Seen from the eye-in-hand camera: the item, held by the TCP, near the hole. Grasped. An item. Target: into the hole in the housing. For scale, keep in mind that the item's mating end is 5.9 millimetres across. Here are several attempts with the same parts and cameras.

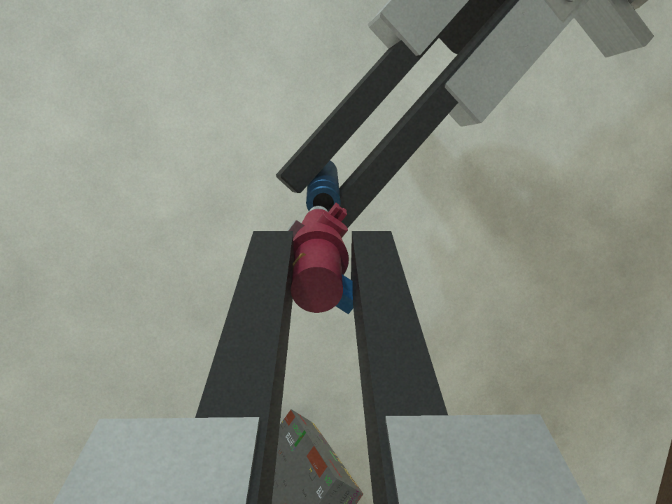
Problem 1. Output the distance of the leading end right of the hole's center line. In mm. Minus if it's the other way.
-1.5
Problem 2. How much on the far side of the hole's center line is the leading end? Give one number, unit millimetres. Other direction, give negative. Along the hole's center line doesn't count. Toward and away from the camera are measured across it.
-2.8
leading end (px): (318, 215)
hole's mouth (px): (323, 203)

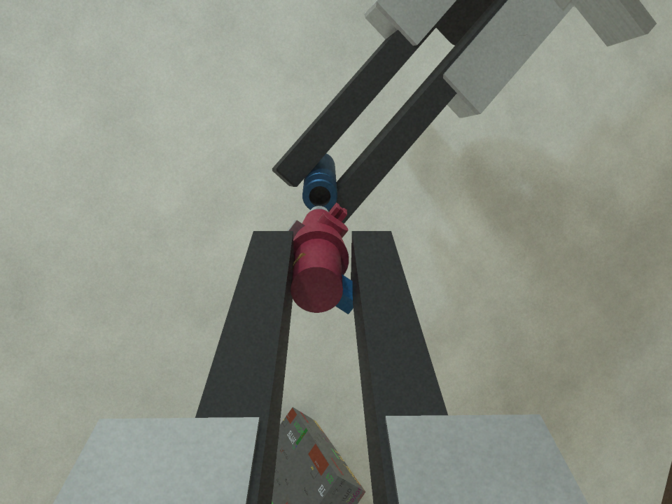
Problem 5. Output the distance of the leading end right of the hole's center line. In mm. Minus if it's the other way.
-0.1
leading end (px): (319, 215)
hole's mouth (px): (319, 196)

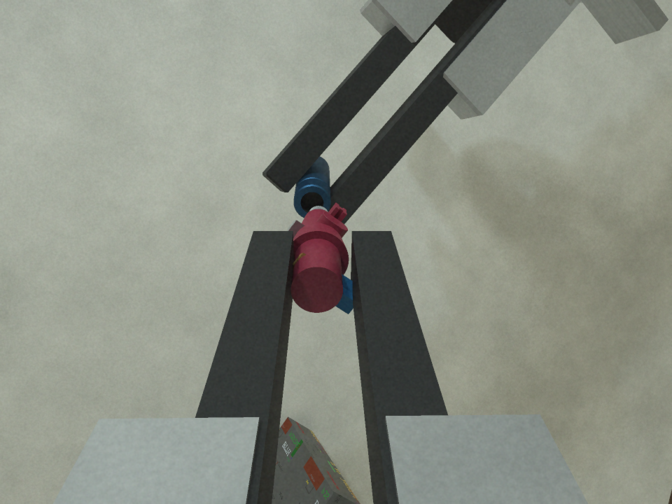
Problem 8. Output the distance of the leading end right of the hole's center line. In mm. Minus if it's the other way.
2.0
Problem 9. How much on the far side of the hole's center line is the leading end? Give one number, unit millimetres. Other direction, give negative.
1.4
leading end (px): (318, 215)
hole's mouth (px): (312, 202)

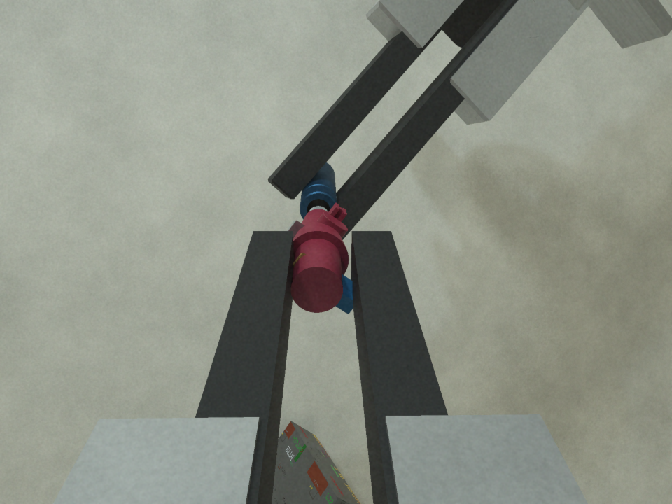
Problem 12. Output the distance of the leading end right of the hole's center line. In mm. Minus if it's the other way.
0.0
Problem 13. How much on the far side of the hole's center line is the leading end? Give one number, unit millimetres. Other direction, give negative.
0.0
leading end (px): (318, 215)
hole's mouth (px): (318, 209)

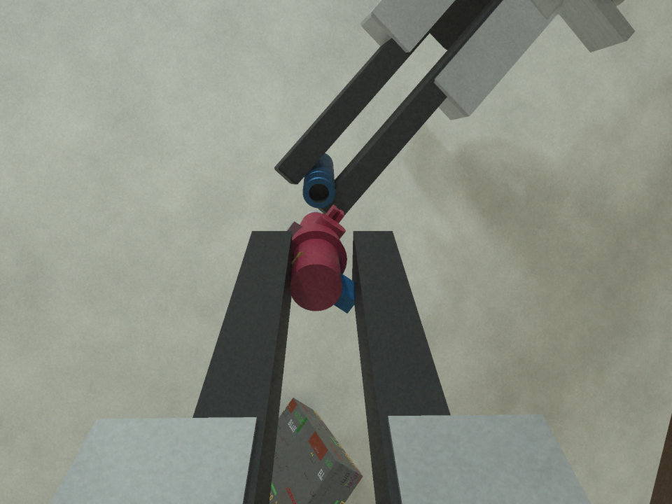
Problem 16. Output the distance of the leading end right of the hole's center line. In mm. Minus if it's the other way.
-0.9
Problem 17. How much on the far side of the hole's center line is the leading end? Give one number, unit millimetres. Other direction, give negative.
-1.8
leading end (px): (315, 219)
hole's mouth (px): (318, 193)

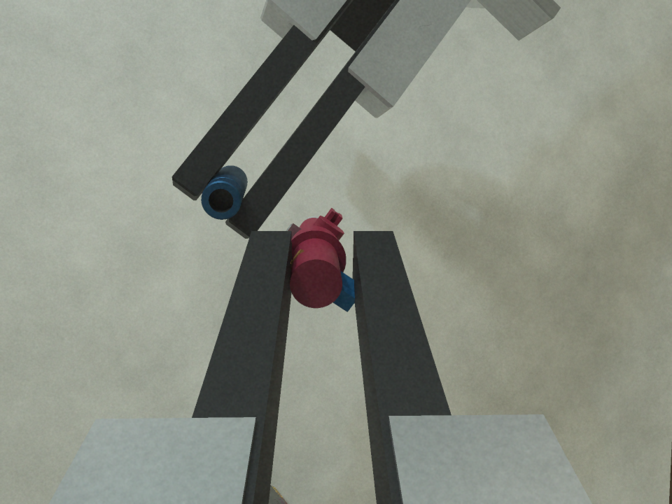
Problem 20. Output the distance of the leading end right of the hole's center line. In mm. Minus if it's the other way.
25.6
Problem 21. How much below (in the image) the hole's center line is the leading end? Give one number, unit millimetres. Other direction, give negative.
7.7
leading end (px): (313, 226)
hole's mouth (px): (221, 200)

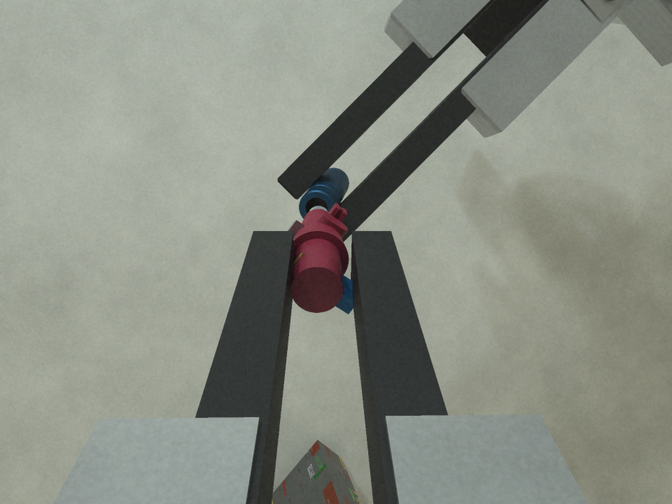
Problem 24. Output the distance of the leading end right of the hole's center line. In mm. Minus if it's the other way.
2.1
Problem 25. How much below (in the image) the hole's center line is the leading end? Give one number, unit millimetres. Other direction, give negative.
-0.4
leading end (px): (318, 215)
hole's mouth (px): (316, 208)

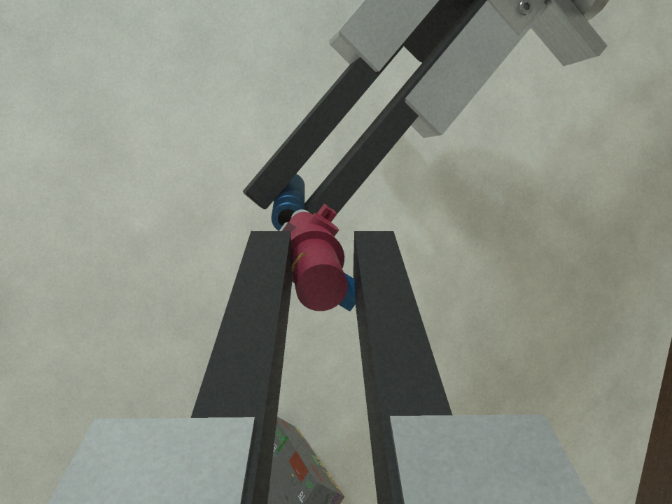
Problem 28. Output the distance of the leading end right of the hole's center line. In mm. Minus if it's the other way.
4.0
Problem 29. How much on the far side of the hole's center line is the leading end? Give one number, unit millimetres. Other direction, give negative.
-8.4
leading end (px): (301, 219)
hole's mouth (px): (288, 218)
